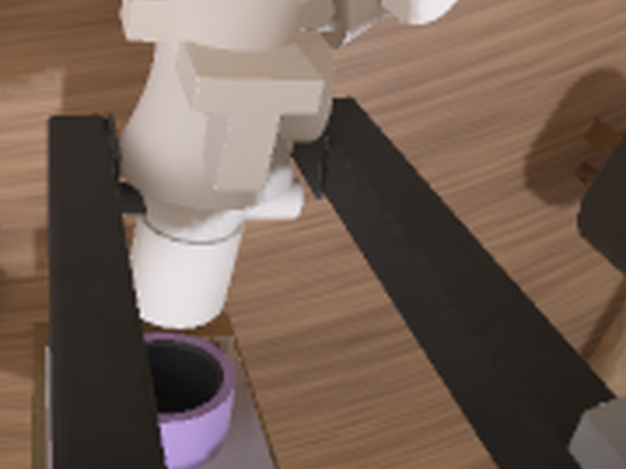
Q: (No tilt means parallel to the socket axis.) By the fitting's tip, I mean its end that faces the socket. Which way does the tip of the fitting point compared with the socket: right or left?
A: Left
